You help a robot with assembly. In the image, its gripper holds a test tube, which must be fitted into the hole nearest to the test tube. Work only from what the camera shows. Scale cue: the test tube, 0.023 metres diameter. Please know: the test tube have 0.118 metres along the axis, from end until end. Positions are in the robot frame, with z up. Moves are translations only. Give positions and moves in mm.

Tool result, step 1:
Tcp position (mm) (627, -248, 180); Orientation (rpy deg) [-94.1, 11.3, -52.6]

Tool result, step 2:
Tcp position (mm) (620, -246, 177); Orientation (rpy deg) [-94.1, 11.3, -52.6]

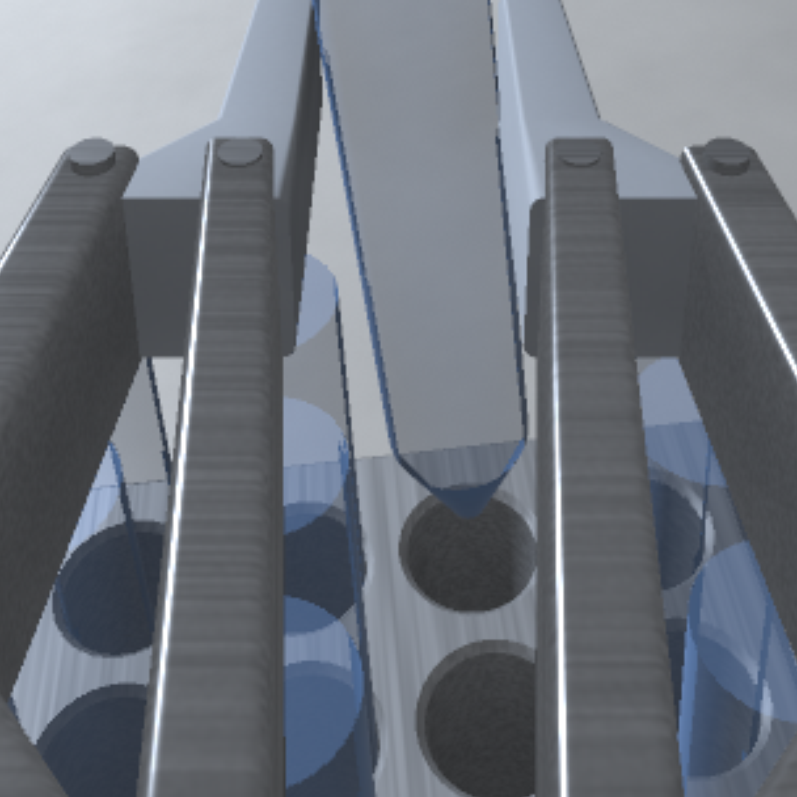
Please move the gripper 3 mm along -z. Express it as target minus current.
(0, 0, -3)

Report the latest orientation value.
[-94.1, 11.3, -52.6]

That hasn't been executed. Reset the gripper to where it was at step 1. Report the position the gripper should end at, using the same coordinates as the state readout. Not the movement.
(627, -248, 180)
